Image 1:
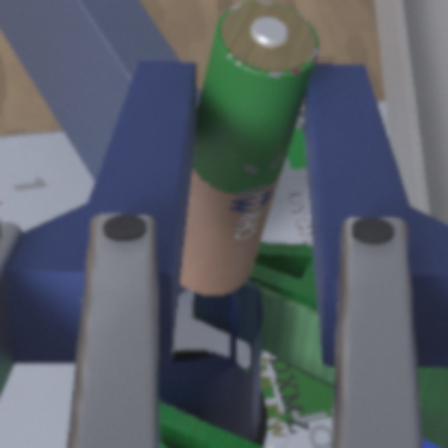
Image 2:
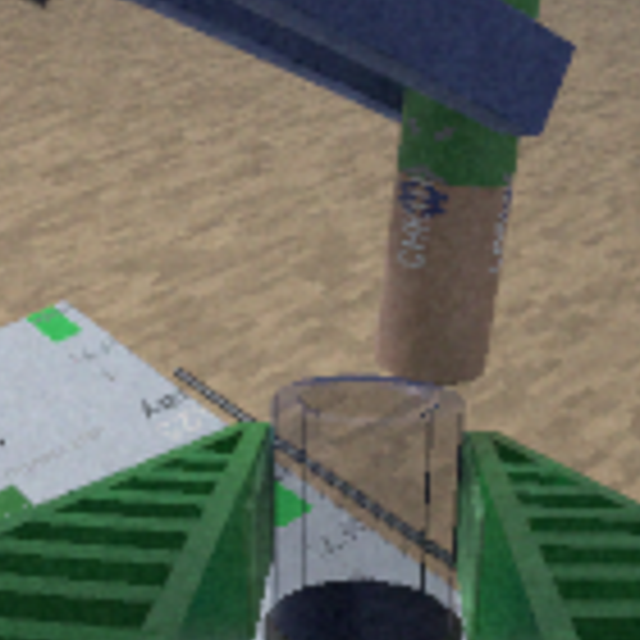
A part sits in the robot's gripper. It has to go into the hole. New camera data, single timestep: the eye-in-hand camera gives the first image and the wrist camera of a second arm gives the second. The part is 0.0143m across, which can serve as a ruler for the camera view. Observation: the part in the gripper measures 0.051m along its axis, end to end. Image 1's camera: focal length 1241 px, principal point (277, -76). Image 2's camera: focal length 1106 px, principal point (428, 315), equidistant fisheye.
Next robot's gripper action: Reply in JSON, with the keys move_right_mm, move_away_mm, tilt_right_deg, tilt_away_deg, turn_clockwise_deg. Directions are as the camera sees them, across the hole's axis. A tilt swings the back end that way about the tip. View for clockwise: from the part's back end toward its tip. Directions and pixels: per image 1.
{"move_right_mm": -4.0, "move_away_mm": -6.4, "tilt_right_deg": -10, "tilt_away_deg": 0, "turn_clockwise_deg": 0}
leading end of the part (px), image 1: (208, 257)
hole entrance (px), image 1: (185, 311)
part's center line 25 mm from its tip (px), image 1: (236, 156)
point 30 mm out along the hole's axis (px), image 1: (180, 189)
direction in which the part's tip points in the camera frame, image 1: [-0.19, 0.76, 0.62]
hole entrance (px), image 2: (368, 398)
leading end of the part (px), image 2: (429, 364)
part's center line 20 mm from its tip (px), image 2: (449, 213)
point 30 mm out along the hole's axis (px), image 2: (376, 164)
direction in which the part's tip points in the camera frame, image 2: [-0.12, 0.94, 0.33]
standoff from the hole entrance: 4.8 mm
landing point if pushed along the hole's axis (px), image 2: (427, 400)
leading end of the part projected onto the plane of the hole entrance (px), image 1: (209, 275)

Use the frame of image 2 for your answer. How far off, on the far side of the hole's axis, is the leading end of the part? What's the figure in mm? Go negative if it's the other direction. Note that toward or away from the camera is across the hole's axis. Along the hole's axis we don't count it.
-0.2

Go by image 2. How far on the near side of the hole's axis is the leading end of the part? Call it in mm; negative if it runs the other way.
0.2
